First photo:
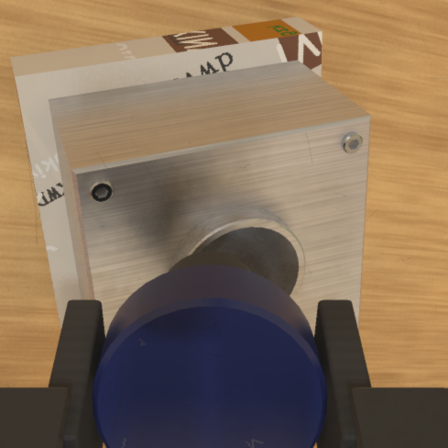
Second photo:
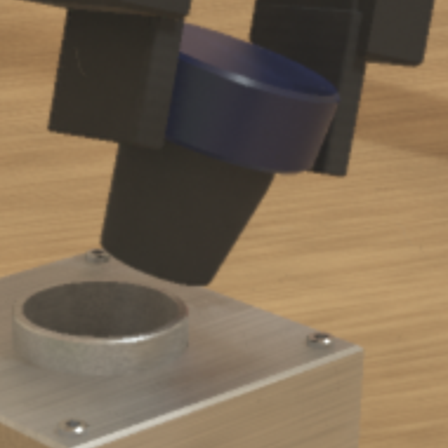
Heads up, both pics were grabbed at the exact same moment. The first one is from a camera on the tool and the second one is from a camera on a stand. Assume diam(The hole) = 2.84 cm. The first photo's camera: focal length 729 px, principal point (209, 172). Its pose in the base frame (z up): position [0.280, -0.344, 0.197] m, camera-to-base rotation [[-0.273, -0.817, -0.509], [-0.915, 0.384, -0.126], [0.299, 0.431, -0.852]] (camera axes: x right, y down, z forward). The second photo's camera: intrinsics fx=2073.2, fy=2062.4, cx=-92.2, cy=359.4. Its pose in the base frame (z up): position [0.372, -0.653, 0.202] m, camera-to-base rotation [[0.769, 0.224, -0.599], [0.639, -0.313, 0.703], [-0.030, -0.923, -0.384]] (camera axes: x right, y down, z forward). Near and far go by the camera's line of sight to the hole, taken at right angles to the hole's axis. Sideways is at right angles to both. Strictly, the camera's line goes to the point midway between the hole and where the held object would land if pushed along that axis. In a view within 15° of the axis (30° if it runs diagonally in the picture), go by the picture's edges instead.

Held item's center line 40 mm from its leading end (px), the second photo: (235, 55)
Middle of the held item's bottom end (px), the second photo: (155, 260)
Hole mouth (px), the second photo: (100, 308)
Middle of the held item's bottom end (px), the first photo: (209, 296)
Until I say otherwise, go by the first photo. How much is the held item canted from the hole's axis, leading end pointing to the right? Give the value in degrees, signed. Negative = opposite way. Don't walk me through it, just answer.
11.5
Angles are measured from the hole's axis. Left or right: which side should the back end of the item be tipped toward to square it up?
Right
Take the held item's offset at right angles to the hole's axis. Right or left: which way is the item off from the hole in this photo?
It's off to the left.
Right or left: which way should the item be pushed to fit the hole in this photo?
It should be pushed to the right.
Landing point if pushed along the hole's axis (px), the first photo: (199, 277)
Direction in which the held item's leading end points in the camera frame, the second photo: [-0.31, 0.89, 0.34]
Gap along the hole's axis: 7.7 mm
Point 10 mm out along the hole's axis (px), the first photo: (258, 305)
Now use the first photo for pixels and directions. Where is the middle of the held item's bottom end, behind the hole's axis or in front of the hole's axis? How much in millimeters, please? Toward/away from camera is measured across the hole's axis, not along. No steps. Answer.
In front, 7.0 mm
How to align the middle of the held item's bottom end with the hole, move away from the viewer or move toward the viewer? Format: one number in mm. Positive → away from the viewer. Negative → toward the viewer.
7.0
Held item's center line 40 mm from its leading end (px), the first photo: (209, 407)
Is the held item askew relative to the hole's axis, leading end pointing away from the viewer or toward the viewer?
Away
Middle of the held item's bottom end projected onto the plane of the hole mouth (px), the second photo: (155, 300)
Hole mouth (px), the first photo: (242, 279)
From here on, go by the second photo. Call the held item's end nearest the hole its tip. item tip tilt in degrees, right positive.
-19.5
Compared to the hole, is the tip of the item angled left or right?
Left.
